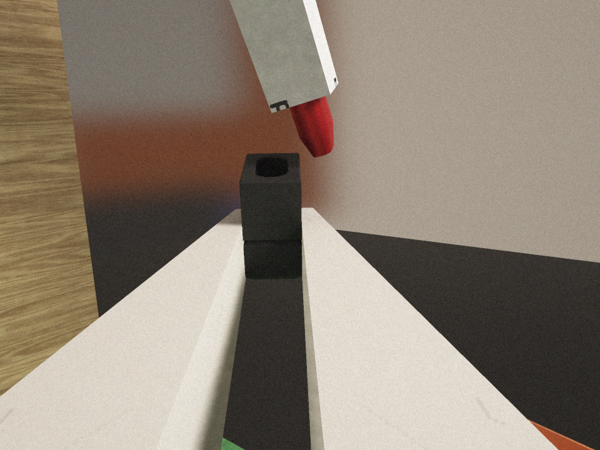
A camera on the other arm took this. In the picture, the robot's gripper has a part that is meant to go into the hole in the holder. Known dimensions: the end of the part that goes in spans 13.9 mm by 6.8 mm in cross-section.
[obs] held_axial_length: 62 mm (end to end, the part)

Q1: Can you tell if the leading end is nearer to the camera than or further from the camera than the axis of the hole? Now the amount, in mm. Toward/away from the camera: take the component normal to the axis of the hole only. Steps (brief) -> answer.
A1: Leading end at (323, 150), hole at (271, 165)
Gap along the axis ≈ 2.2 mm
Pushed straight in, it lands at (323, 160)
Its miss has a component of 4.8 px further from the camera
Scale that way ≈ 1.38 px/mm
Offset = 4.8 / 1.38 = 3.5 mm
Answer: 3.5 mm further

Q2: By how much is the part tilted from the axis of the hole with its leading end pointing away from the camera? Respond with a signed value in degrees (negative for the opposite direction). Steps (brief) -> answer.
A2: If it were straight, the part would be seen about 73° from end-on
It's seen about 78° from end-on
Its back end leans 78 - 73 = 5° further from the camera, so its leading end points nearer to the camera
Answer: -5

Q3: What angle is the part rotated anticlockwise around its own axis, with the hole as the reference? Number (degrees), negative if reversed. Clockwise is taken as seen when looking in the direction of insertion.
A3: -11

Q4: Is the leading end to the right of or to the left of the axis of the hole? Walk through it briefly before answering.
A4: Leading end at (323, 150), hole at (271, 165)
Gap along the axis ≈ 2.2 mm
Pushed straight in, it lands at (323, 160)
Its miss has a component of 52.0 px to the right
Scale that way ≈ 4.46 px/mm
Offset = 52.0 / 4.46 = 11.7 mm
Answer: Right

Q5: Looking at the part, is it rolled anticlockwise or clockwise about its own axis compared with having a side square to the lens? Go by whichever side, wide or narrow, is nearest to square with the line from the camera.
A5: Clockwise

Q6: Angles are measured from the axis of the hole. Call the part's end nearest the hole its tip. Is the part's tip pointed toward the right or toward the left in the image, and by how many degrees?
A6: Toward the right, 18°

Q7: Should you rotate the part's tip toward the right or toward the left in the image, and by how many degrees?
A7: Toward the left, 18°
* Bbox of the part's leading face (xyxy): [313, 144, 333, 157]
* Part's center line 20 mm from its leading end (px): (295, 62)
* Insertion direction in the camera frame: [0.01, 0.91, 0.42]
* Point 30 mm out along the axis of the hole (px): (266, 19)
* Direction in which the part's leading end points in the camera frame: [0.32, 0.89, 0.33]
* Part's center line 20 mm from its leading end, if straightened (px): (324, 57)
